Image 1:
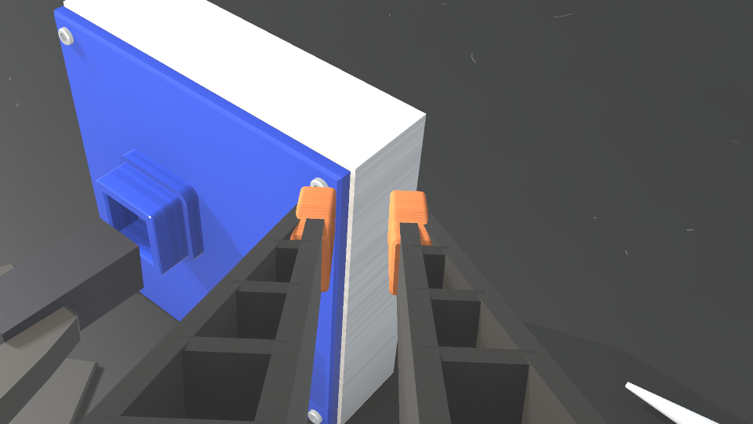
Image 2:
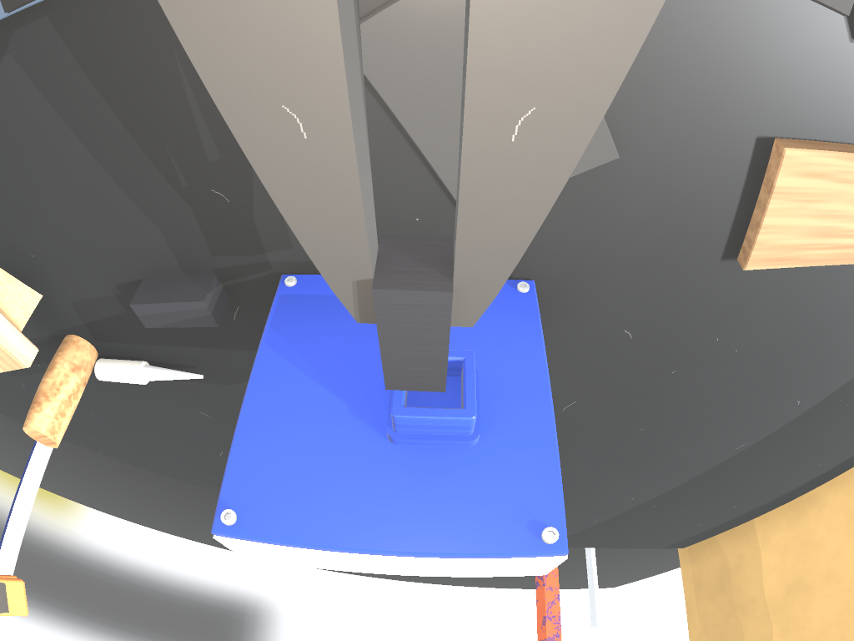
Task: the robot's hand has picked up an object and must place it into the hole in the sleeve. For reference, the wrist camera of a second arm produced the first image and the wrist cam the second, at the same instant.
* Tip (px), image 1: [121, 252]
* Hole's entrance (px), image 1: [128, 229]
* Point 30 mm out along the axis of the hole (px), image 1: [40, 288]
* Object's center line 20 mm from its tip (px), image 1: [62, 290]
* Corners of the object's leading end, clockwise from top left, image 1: [99, 216], [139, 246], [143, 287], [105, 258]
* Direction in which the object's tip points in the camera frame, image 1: [0.61, -0.48, 0.63]
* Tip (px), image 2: [417, 365]
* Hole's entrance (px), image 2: [434, 381]
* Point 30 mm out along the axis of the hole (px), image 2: [436, 315]
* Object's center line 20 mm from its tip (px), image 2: [416, 323]
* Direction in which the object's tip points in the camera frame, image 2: [0.00, 0.61, 0.79]
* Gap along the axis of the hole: 6.9 mm
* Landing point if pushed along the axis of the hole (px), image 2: [417, 378]
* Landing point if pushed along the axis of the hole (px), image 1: [140, 239]

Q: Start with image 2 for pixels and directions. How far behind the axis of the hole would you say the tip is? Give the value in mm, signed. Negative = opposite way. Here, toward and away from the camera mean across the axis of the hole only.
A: 0.9

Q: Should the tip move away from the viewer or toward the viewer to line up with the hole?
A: Toward

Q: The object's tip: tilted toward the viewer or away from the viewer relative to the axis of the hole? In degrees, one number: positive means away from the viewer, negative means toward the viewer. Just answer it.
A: 3

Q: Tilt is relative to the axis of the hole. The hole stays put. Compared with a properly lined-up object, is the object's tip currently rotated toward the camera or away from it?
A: The tip is rotated 3° away from the camera.

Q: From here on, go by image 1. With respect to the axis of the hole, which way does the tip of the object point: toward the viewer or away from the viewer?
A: Away

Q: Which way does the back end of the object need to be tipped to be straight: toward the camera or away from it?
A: The back end needs to be tipped away from the camera.
